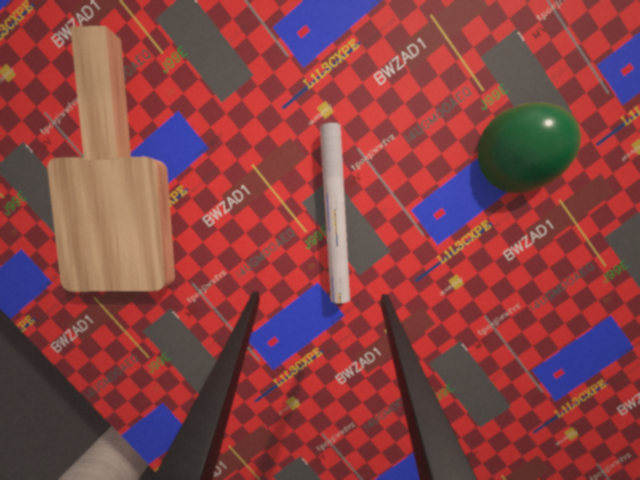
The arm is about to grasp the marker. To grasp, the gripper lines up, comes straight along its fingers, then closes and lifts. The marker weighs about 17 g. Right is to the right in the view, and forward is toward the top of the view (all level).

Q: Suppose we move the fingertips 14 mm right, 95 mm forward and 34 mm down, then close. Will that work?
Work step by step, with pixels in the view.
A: Open fingertips: (290, 138) and (393, 140)
Their height above the table: 40 mm
Way in: clear.
Between the pads: nothing. They close 25 mm short of it.
Answer: No

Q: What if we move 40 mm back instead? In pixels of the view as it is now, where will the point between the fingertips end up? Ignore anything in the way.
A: (320, 364)

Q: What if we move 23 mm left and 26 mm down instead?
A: (285, 283)

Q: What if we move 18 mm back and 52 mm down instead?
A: (320, 297)

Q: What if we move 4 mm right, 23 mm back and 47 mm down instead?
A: (325, 305)

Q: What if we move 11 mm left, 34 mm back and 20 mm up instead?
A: (297, 378)

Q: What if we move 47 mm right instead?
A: (404, 297)

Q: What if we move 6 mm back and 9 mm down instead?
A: (319, 301)
